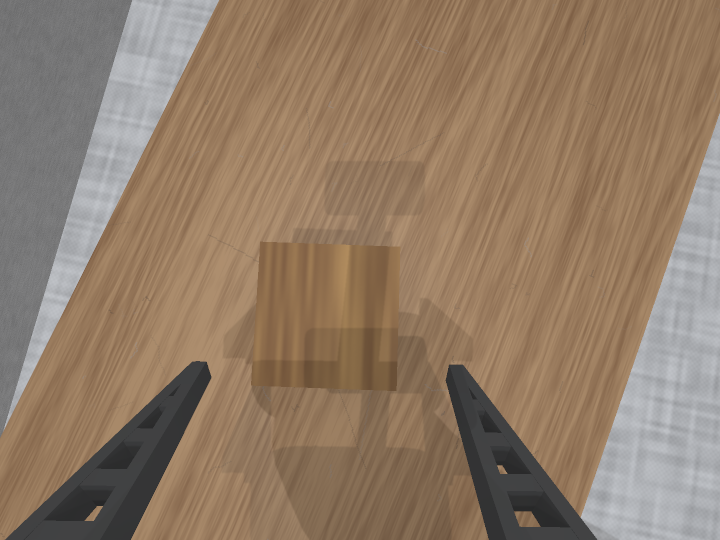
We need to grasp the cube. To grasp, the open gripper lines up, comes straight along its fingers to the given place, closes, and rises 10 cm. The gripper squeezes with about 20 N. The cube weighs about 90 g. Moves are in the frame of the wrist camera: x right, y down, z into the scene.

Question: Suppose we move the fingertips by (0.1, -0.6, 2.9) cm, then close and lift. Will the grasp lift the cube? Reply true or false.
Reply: true
